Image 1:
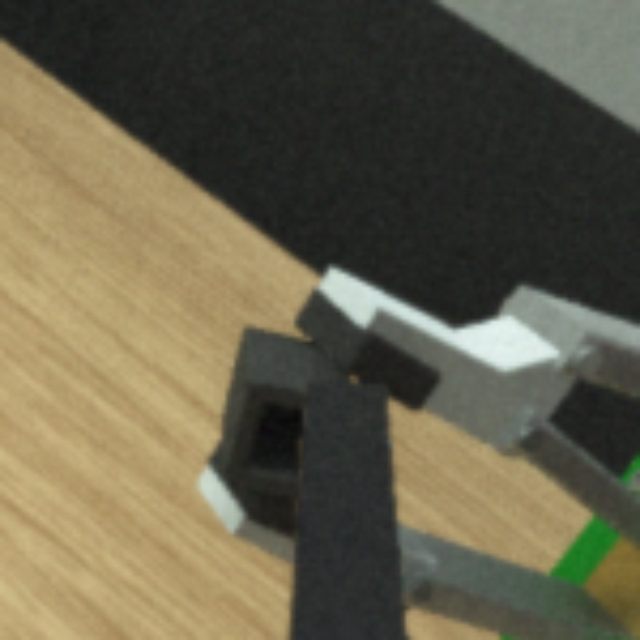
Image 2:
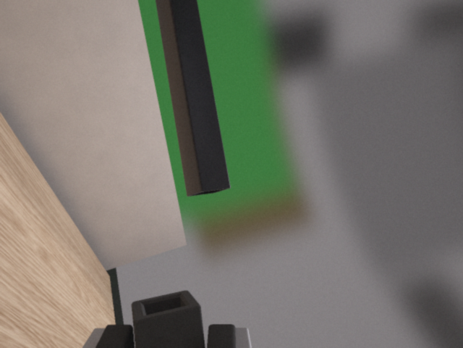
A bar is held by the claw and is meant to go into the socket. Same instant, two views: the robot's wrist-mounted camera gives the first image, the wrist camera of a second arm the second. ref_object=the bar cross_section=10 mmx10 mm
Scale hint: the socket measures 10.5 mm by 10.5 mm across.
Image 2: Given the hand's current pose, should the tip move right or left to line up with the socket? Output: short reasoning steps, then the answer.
Tip at (208, 192), socket at (164, 303)
Gap along the axis ≈ 29.0 mm
Pushed straight in, it lands at (219, 292)
Its miss has a component of 56.4 px right
Scale that way ≈ 3.59 px/mm
Offset = 56.4 / 3.59 = 15.7 mm
Final answer: left

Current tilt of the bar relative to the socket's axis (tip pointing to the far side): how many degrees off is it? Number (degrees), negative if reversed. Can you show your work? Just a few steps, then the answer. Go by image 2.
If it were straight, the bar would be seen about 90° from end-on
It's seen about 95° from end-on
Its rear end leans 95 - 90 = 5° to the far side, so its tip points to the near side
Final answer: -5

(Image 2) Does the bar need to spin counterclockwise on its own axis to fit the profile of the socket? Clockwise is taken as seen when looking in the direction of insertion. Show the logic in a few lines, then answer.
Across its tip, its midline runs from (193, 194) to (222, 190)
Matched to the socket, that would run from (192, 194) to (224, 190)
So it's rolled about 14° counterclockwise
Final answer: no

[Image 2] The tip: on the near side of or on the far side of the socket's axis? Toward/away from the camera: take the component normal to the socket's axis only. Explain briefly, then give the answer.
Image 2: tip at (208, 192), socket at (164, 303)
Image 1: tip at (345, 421), socket at (290, 443)
Let g be the gap along the axis, d the offset away from image 2's camera, and s the offset to the right in image 2
s ≈ 15.7 mm
In image 2 it looks 27.8 mm out along the axis: 0.96 g + 0.29 d - 0.03 s = 27.8
In image 1 it looks 7.1 mm across the axis (right is positive): -0.84 d + 0.55 s = 7.1
Solving: g = 28.9 mm, d = 1.8 mm
Final answer: far side

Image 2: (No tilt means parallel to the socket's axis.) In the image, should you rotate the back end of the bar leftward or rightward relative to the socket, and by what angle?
Rightward, 3°

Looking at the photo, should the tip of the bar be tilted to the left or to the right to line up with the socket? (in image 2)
To the left.
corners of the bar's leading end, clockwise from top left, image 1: (305, 381), (387, 383), (383, 459), (304, 458)
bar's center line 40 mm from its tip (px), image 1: (345, 584)
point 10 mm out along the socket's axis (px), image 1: (294, 471)
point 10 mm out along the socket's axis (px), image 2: (160, 266)
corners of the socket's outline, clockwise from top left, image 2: (143, 302), (179, 294), (186, 304), (146, 314)
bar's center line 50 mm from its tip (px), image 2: (181, 35)
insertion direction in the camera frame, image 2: [0.11, 0.99, -0.05]
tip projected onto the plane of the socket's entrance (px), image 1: (325, 344)

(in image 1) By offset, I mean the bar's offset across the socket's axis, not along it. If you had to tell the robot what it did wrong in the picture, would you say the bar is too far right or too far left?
I'd say it's too far right.

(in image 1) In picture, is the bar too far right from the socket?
Yes

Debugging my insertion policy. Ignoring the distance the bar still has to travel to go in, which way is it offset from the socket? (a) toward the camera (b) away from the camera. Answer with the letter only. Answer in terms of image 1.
a

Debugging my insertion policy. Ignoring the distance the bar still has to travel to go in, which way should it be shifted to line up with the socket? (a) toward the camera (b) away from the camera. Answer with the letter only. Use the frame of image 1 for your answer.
b
